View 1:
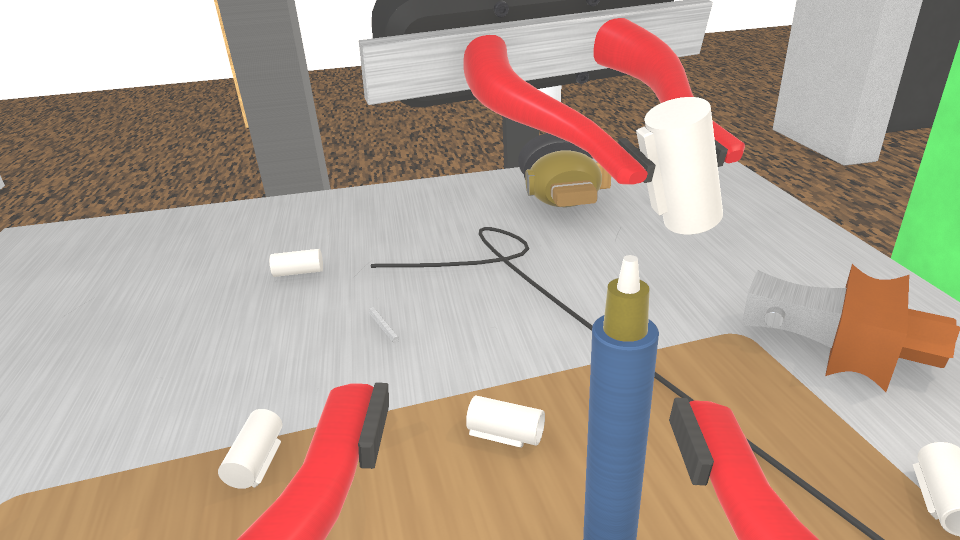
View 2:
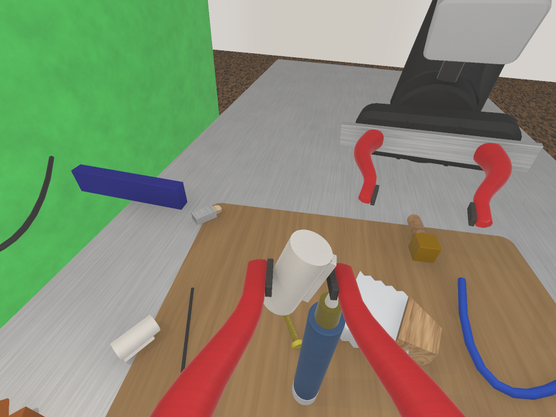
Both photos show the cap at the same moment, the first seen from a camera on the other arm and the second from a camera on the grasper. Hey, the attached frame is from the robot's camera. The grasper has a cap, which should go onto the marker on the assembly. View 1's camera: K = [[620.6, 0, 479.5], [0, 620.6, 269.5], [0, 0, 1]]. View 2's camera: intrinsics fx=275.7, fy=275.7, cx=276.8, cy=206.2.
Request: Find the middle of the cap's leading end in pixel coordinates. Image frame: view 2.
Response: [279, 297]
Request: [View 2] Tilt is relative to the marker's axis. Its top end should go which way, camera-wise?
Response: Toward the camera.
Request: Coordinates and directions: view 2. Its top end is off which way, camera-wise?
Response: Away from the camera.
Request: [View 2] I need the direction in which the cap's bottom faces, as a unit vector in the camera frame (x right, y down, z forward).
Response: [-0.33, 0.73, 0.60]
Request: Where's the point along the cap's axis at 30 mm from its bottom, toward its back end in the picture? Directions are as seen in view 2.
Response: [308, 251]
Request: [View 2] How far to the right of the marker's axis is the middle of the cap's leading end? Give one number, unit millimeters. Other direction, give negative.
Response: -22.2
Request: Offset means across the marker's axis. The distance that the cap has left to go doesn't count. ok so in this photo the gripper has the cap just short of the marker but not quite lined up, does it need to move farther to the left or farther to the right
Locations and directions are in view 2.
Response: farther to the right
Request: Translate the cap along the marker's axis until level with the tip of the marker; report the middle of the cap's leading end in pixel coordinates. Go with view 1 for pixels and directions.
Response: [691, 228]
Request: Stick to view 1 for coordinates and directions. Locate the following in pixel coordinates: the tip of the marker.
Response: [630, 258]
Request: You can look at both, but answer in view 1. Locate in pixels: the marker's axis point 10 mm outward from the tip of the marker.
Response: [633, 223]
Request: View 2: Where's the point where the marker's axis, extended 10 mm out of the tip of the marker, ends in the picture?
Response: [338, 277]
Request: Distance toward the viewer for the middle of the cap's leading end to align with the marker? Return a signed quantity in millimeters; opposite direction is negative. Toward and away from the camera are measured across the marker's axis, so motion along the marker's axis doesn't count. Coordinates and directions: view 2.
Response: -11.8
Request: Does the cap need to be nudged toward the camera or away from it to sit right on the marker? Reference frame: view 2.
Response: Away from it
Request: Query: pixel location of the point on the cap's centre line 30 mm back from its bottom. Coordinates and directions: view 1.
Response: [678, 121]
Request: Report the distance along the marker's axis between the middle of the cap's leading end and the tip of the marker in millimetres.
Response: 3.5 mm
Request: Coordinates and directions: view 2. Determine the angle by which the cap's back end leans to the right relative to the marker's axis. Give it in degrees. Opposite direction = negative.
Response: 16.6
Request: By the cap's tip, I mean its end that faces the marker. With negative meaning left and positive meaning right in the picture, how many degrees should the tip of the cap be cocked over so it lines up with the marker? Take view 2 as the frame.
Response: 16.6°
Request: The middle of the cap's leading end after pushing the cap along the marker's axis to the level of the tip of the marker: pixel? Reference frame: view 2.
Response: [278, 302]
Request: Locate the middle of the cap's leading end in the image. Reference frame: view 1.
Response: [693, 217]
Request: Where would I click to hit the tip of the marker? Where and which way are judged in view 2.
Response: [334, 291]
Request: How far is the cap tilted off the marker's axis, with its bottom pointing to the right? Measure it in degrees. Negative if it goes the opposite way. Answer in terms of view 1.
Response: 12.8
